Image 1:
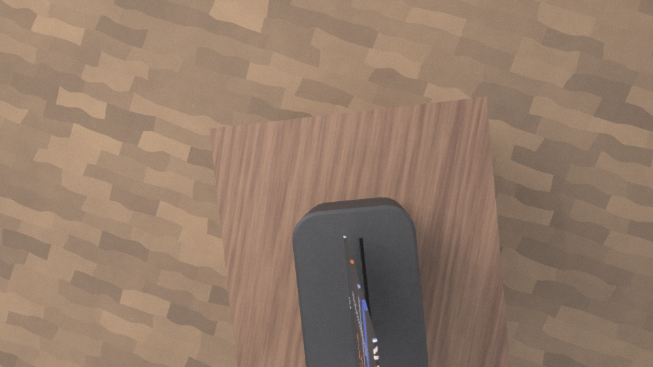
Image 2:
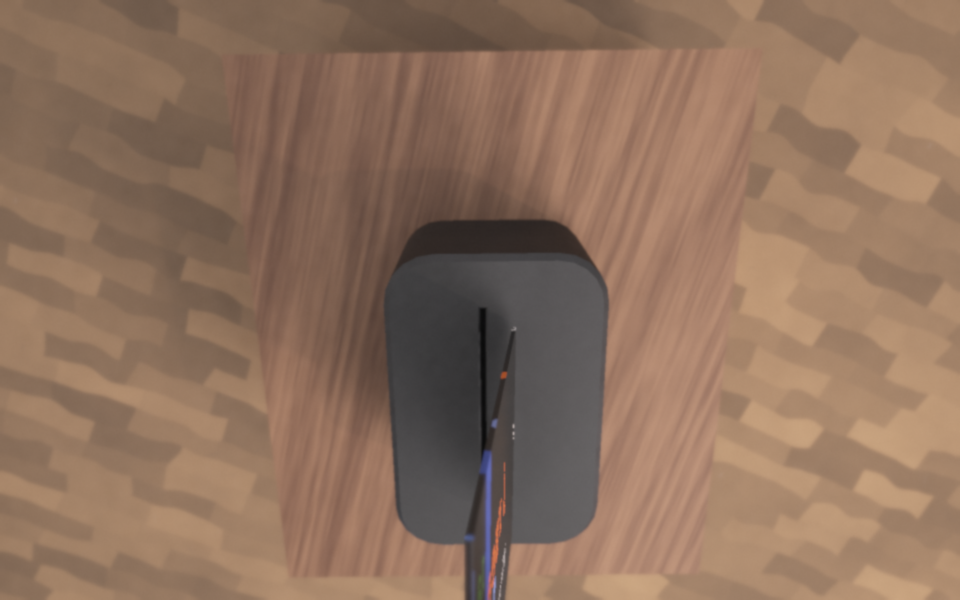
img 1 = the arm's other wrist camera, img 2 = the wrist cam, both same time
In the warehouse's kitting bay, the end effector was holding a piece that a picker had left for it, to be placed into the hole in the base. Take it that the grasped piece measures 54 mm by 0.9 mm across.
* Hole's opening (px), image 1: x=367, y=301
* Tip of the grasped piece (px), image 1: x=350, y=298
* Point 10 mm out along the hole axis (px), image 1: x=367, y=309
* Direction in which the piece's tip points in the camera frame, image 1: [-0.03, -0.14, 0.99]
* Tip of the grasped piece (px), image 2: x=512, y=434
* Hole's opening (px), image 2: x=483, y=413
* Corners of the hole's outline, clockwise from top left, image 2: x=479, y=312, x=485, y=312, x=487, y=503, x=481, y=503
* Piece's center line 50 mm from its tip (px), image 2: x=494, y=559
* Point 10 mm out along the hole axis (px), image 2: x=484, y=433
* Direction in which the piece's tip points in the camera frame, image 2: [0.11, -0.23, 0.97]
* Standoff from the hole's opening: 4.6 mm
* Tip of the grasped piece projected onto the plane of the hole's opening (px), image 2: x=511, y=425
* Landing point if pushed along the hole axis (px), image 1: x=350, y=294
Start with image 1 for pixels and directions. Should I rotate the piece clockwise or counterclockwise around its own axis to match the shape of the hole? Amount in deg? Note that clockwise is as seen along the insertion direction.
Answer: Counterclockwise, 1°
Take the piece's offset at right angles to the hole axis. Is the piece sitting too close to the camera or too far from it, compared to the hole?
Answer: Too close
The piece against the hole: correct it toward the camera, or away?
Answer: away
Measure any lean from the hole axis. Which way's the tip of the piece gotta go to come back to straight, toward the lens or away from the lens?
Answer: Away
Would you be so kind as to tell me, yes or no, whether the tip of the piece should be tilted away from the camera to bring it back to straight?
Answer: Yes
